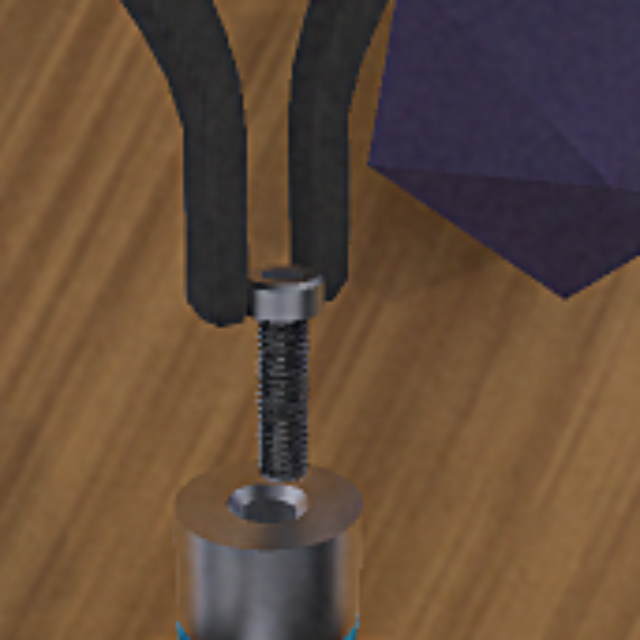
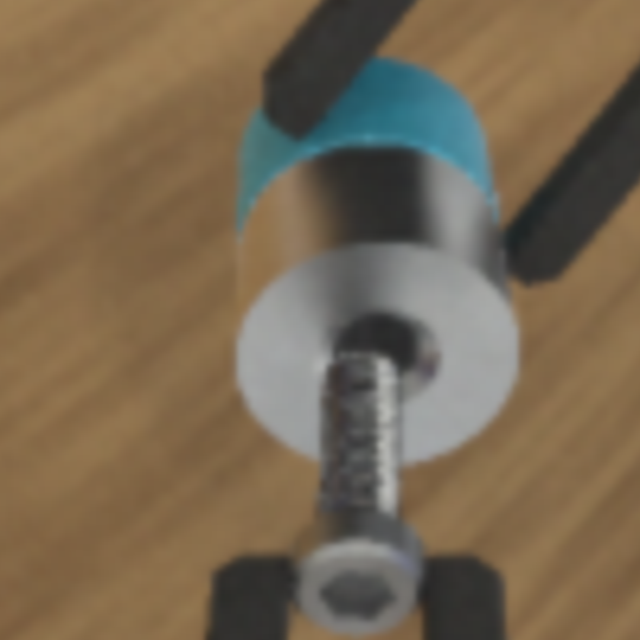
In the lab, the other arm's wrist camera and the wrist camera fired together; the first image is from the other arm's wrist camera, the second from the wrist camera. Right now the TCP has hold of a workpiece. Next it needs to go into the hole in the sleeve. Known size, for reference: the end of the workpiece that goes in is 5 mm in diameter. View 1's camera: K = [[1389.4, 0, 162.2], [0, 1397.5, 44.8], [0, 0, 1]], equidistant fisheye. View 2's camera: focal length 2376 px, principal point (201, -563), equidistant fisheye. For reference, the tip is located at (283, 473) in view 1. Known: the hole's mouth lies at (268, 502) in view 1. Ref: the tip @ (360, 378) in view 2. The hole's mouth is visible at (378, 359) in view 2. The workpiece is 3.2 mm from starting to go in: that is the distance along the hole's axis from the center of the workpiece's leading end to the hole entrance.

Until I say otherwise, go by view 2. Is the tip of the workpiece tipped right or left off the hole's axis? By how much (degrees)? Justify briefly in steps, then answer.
Tip at (360, 378)
20 mm back along its center line: (357, 594)
If it were straight, that would be at (373, 580)
The difference has a component of 17.2 px left
At about 17.76 px/mm, that's 17.2 / 17.76 = 1.0 mm
Its back end leans asin(1.0 / 20) = 3° that way, so its tip points right
So: 3 deg right
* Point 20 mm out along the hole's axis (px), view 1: (267, 313)
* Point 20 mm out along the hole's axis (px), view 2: (392, 554)
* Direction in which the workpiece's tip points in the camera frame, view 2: [0.06, -0.29, 0.96]
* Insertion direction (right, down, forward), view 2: [0.02, -0.23, 0.97]
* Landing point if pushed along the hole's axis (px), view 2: (359, 350)
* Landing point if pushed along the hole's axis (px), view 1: (282, 501)
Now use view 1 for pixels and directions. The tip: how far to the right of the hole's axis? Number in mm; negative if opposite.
1.4
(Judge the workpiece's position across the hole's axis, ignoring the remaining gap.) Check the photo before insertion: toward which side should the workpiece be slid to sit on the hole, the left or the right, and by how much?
The left, 1.4 mm
